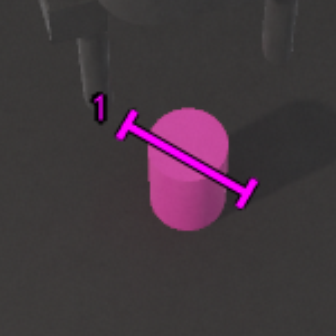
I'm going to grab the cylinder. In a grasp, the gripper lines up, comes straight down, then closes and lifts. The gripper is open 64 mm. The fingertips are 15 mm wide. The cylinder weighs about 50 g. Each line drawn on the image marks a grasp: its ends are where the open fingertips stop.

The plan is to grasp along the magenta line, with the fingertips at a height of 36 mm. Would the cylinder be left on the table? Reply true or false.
false
